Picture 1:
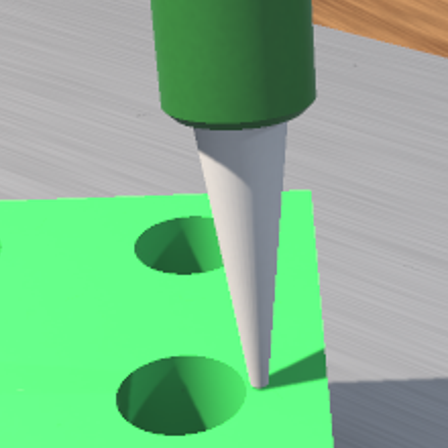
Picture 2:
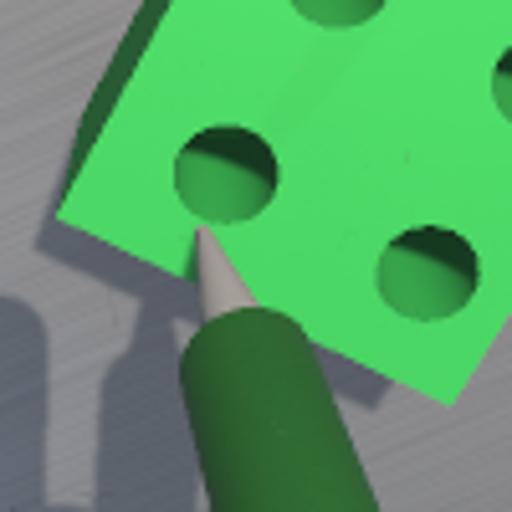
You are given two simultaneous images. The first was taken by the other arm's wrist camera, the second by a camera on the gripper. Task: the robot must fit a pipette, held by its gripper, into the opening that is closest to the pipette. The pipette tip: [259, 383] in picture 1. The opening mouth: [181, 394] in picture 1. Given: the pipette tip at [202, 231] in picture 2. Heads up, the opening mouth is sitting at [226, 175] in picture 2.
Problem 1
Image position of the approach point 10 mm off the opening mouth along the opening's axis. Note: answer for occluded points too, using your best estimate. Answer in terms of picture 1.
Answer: [174, 315]

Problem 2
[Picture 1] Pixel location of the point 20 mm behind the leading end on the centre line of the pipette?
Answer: [246, 206]

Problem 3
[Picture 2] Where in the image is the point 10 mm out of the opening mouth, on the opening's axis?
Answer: [227, 207]

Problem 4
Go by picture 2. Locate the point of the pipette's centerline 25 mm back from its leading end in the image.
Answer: [237, 337]

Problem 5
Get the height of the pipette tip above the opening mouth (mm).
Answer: 0 mm

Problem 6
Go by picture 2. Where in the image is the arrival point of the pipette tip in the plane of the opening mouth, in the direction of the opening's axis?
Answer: [202, 230]

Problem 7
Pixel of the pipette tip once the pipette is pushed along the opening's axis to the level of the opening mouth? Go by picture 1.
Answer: [259, 385]

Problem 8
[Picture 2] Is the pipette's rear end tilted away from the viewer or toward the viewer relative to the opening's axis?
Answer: Away

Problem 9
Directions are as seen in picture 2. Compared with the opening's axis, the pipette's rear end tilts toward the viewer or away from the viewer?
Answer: Away

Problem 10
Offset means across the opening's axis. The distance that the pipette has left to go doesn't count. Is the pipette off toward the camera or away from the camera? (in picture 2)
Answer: away from the camera

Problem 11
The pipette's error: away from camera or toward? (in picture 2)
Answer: Away from the camera.

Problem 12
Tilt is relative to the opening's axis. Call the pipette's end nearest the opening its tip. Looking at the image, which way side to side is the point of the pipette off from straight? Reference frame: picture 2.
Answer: Left

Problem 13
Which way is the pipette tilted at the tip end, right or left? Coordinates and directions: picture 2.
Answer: Left
